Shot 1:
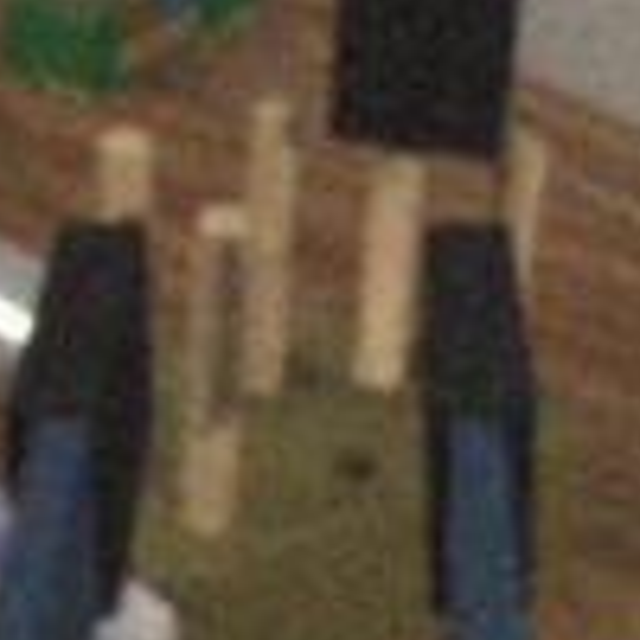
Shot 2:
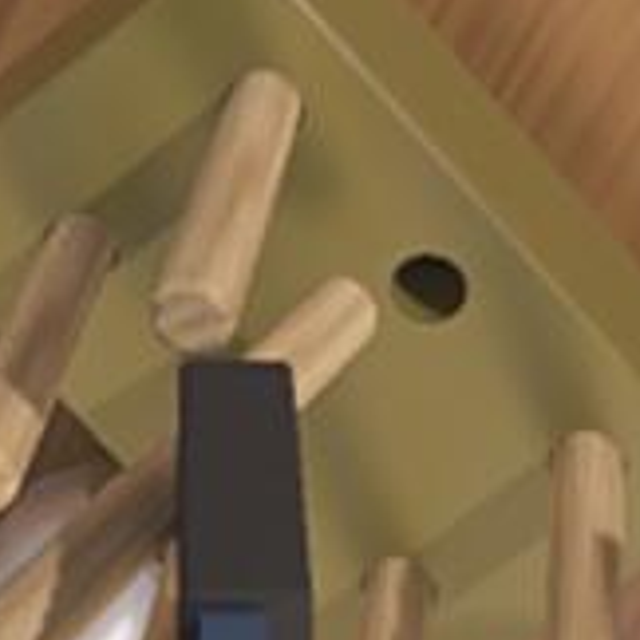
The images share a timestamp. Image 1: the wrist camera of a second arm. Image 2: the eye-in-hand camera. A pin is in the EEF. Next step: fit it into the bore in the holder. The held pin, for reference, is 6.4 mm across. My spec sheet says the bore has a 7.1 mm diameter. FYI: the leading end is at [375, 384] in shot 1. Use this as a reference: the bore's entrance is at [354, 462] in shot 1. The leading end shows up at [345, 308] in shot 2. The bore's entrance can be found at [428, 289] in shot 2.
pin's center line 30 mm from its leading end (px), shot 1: [401, 159]
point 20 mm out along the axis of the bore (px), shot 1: [367, 329]
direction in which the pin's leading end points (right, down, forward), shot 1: [-0.11, 0.99, 0.07]
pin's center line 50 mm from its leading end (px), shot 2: [63, 589]
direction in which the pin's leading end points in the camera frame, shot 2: [0.46, -0.34, 0.82]
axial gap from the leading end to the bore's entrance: 7.8 mm
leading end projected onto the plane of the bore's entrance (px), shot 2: [354, 269]
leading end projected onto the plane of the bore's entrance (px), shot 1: [370, 435]
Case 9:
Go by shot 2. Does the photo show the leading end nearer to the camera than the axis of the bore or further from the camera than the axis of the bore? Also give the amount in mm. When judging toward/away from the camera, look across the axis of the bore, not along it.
nearer, 0.5 mm
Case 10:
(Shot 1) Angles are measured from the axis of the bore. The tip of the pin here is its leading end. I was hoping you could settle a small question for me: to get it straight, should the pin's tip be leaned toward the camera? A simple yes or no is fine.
No
